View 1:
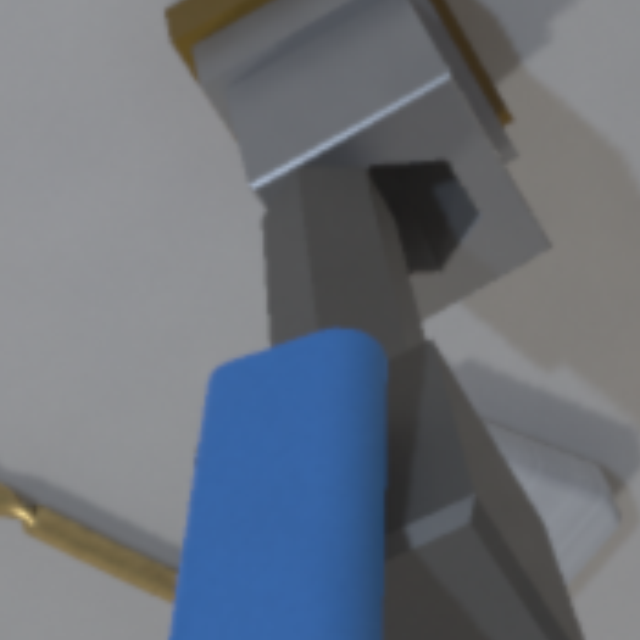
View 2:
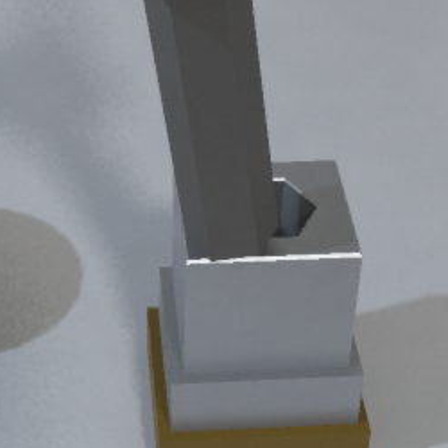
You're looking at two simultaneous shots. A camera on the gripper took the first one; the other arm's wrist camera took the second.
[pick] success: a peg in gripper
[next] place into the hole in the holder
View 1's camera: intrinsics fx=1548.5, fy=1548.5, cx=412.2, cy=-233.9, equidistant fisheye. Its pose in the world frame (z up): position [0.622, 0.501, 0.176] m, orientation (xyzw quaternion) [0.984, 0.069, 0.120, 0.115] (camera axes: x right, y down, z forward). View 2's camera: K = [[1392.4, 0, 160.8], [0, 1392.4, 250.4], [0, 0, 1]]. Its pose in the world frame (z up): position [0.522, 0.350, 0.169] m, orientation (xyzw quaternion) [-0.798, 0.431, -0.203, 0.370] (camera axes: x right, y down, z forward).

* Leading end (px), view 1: (328, 219)
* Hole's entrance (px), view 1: (407, 220)
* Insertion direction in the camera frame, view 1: [-0.22, -0.24, 0.94]
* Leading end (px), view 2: (232, 231)
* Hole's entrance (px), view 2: (264, 207)
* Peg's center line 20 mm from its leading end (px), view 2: (215, 120)
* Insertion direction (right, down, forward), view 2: [0.00, 0.77, 0.64]
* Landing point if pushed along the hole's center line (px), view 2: (231, 237)
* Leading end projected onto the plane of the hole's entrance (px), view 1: (326, 213)

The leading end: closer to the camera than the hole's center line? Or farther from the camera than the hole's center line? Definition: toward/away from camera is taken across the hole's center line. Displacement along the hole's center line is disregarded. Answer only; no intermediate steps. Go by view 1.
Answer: Closer

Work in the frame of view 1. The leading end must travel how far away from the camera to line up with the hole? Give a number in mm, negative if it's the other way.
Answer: 4

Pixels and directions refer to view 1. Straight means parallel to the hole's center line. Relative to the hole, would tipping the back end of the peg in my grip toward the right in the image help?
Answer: Yes

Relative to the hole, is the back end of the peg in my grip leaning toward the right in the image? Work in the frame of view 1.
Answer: No

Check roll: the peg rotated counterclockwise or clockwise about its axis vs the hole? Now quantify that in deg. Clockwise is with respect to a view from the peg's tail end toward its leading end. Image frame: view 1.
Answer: 2.0 degrees clockwise

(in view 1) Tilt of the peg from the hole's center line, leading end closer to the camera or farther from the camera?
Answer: Farther

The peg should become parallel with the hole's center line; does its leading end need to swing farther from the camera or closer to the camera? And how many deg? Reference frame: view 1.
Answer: 8.1 degrees closer

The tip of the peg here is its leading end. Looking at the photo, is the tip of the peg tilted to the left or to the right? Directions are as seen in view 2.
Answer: To the right.

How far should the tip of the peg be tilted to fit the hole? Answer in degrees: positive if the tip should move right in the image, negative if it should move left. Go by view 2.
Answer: -8.2°

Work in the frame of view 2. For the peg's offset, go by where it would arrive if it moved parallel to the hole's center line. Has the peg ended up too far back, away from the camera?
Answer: No

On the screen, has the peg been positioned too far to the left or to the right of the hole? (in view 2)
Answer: It has been positioned too far to the left.
